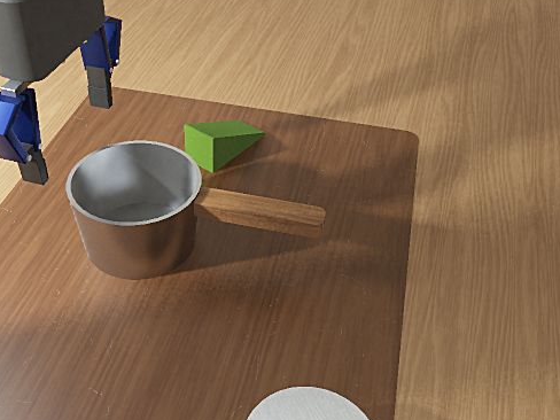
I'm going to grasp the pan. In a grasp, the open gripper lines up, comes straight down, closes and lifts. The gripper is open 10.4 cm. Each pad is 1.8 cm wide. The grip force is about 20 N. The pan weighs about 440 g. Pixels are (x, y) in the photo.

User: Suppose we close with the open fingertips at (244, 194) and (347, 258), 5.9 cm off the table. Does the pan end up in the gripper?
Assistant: No
